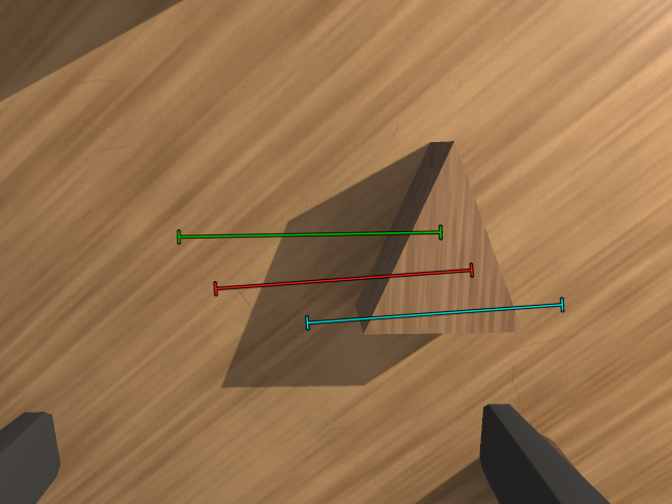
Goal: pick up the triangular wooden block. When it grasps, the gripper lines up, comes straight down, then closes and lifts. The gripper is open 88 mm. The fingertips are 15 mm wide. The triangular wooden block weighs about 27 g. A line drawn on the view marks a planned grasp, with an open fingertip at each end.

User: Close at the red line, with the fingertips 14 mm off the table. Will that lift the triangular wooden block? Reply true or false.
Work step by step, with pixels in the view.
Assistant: Open fingertips: [215, 288] and [471, 270]
Way in: a finger hits the triangular wooden block at [488, 300].
Answer: false
